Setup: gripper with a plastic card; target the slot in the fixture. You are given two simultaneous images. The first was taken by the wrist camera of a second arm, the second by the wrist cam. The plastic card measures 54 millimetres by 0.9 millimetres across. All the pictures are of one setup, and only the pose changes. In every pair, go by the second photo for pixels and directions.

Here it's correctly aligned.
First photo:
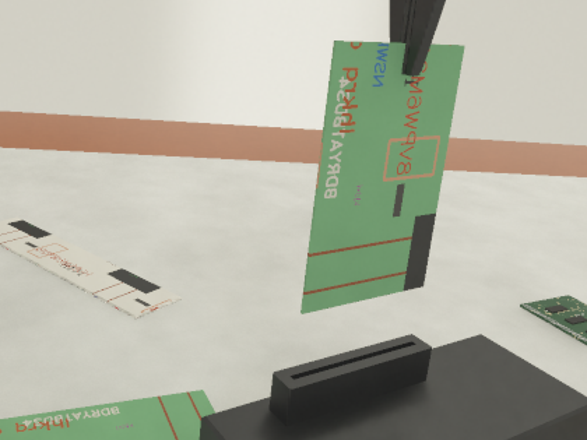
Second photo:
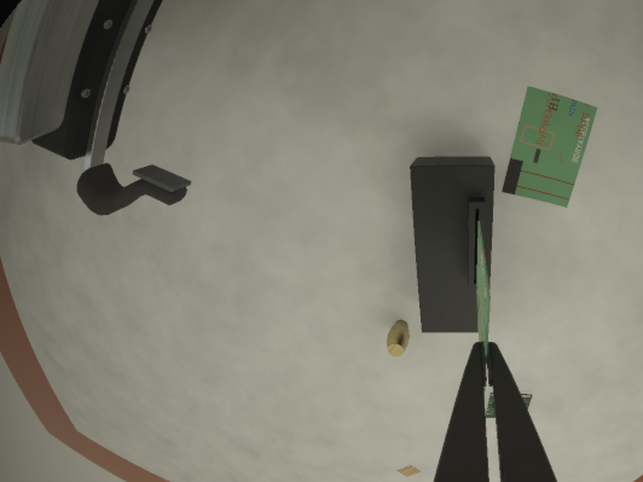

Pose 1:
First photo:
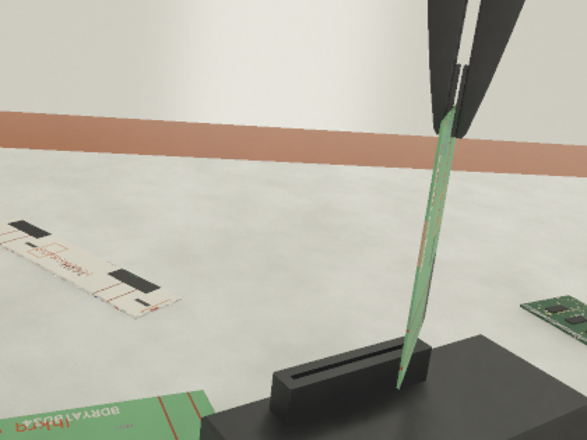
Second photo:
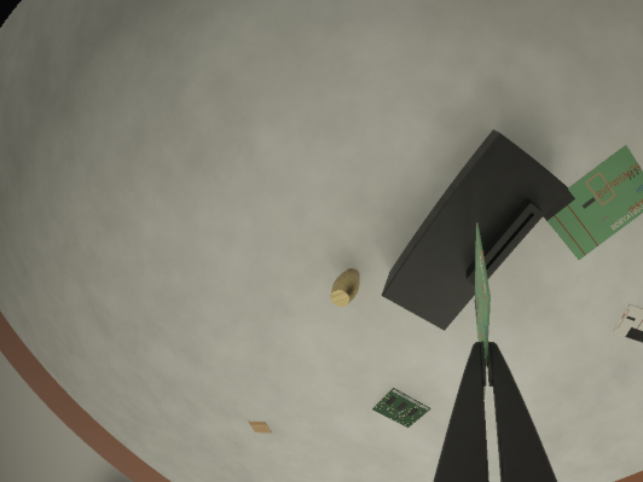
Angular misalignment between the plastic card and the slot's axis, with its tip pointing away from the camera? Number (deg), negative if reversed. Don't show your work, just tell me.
0
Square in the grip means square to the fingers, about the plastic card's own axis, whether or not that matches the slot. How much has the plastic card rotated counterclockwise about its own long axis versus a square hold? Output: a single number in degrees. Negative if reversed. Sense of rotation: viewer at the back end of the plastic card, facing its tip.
0
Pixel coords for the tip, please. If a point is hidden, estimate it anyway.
[476, 264]
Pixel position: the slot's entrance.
[503, 247]
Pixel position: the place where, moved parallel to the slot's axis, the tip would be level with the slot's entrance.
[475, 262]

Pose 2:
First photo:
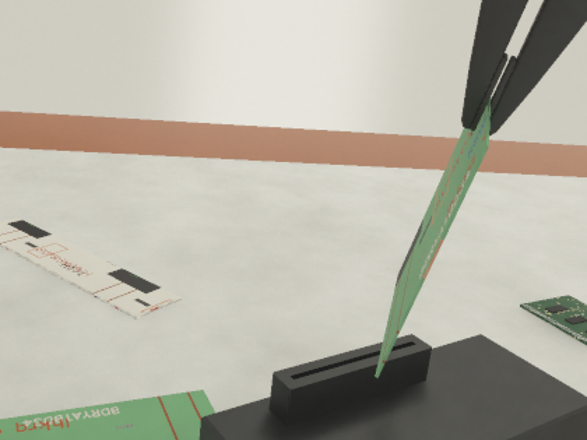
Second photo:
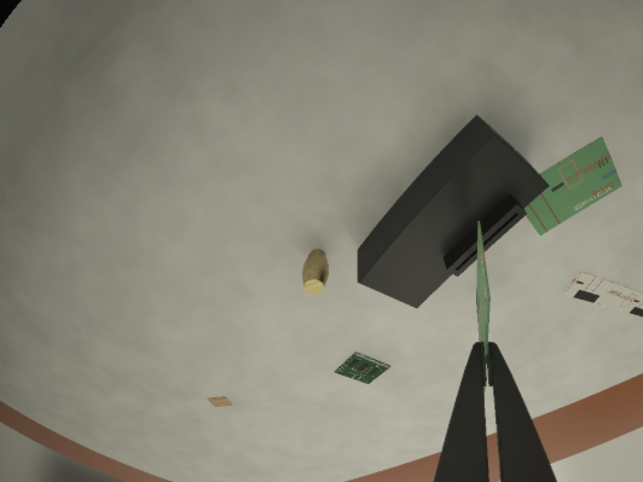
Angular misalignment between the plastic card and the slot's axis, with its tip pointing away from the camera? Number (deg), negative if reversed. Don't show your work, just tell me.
18
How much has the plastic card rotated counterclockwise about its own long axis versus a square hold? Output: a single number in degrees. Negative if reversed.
0
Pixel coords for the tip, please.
[477, 262]
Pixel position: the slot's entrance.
[485, 242]
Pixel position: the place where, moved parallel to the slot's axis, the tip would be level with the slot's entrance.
[472, 248]

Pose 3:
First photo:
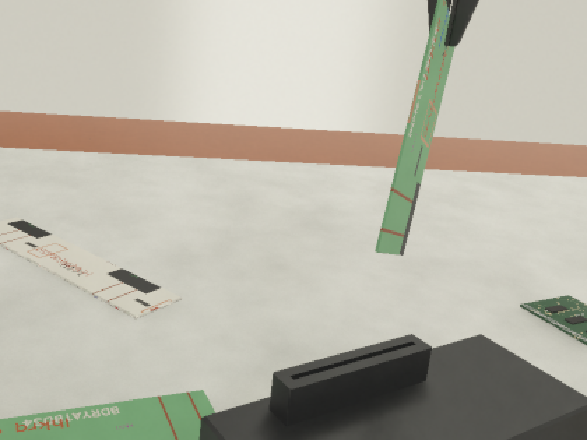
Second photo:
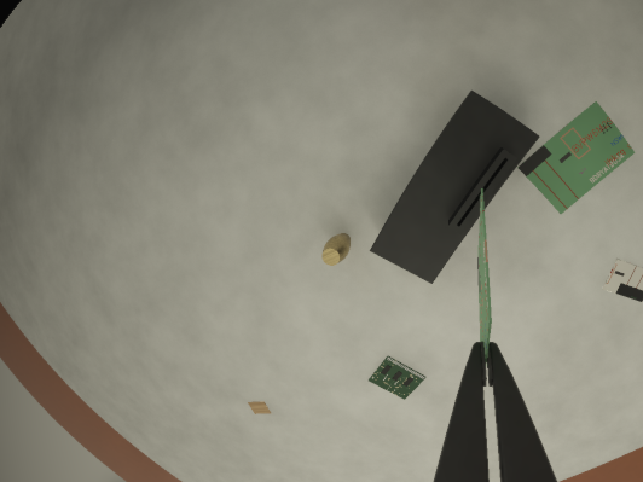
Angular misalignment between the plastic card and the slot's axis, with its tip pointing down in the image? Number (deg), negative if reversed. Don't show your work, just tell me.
-20
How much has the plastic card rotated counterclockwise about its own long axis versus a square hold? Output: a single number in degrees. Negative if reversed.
0
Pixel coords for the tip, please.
[479, 228]
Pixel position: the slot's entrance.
[481, 192]
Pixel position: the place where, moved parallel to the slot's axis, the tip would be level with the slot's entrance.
[476, 211]

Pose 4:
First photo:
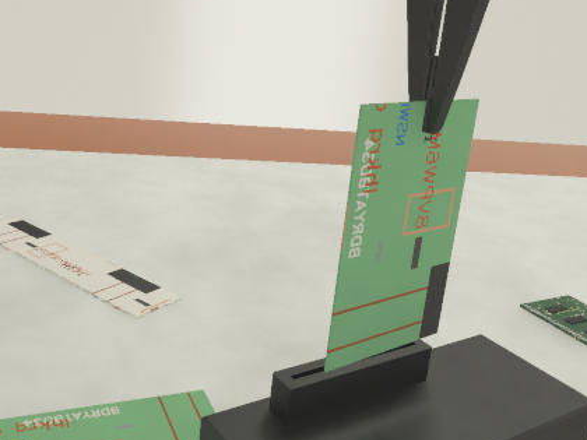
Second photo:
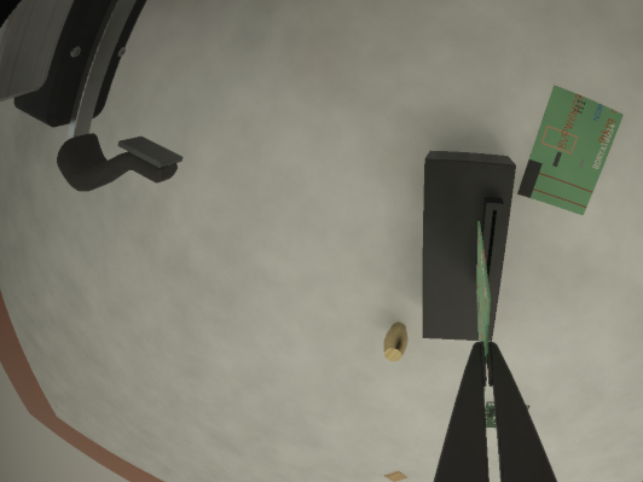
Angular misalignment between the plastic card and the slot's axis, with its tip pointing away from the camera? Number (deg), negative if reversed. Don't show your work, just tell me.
0
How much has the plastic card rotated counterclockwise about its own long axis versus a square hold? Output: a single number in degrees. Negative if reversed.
0
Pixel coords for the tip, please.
[477, 262]
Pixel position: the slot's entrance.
[490, 252]
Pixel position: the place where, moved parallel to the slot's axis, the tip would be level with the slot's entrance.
[477, 258]

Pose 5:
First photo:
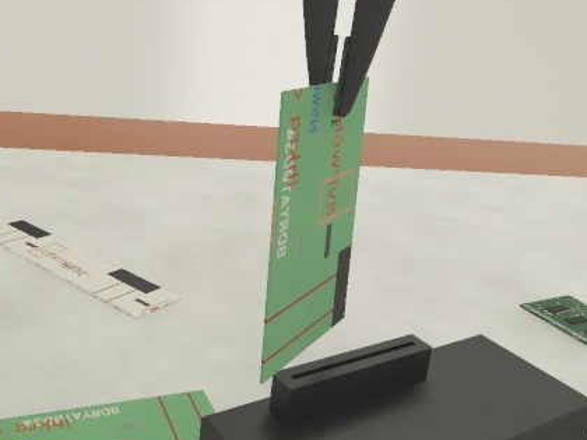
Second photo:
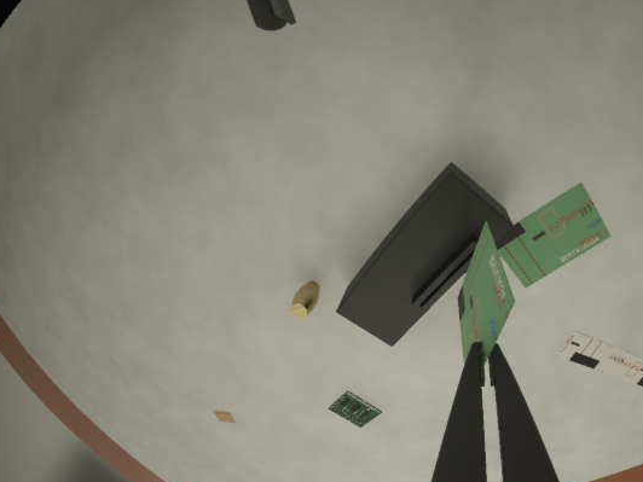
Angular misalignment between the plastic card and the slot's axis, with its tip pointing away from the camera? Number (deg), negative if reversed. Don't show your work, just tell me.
0
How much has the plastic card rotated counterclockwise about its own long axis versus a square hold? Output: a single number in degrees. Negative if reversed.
-18
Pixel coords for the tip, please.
[471, 261]
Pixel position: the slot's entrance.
[446, 279]
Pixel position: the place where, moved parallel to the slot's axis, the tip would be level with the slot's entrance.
[470, 254]
